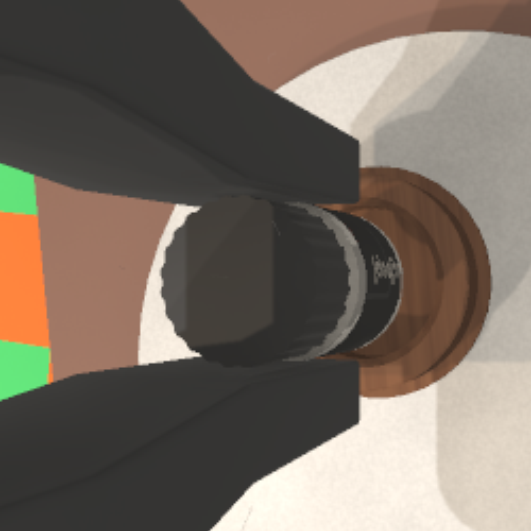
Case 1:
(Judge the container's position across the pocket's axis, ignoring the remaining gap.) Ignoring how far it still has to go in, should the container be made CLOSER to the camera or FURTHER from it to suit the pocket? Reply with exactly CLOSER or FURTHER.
CLOSER

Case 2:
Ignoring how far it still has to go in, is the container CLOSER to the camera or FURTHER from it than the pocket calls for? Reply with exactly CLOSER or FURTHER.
FURTHER
